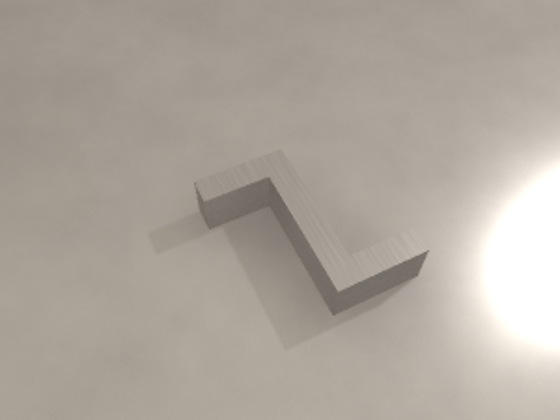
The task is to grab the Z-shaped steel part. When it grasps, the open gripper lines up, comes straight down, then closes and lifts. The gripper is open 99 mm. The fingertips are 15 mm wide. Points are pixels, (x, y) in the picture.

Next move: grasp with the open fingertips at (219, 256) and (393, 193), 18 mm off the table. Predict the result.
It's held firmly, and lifts cleanly.
